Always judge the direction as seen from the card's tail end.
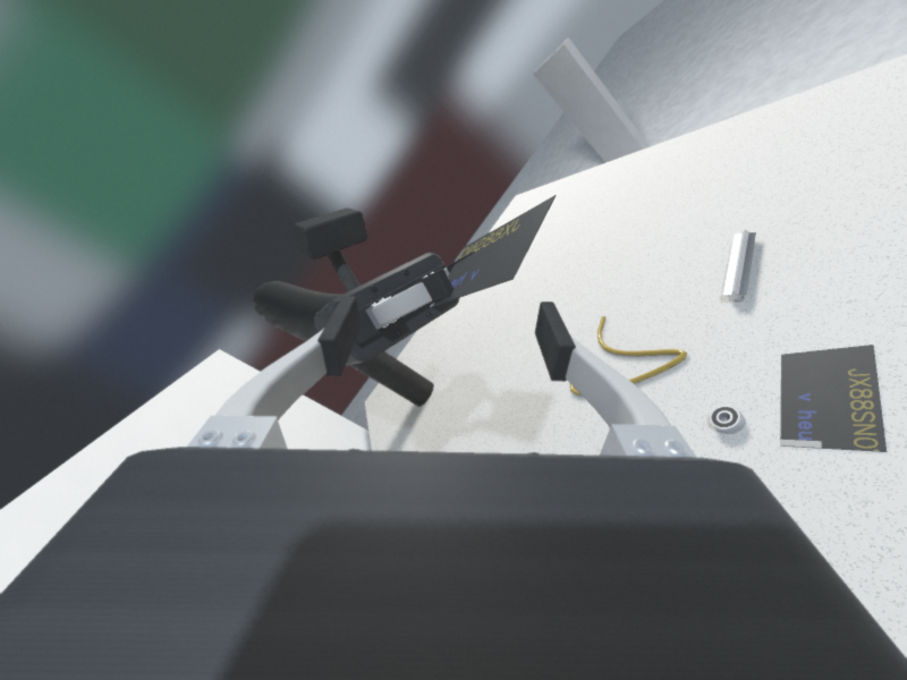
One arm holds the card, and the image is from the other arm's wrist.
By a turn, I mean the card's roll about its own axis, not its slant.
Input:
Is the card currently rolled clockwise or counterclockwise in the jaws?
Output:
Clockwise
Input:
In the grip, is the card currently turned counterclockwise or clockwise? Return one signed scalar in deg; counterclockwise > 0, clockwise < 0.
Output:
-27
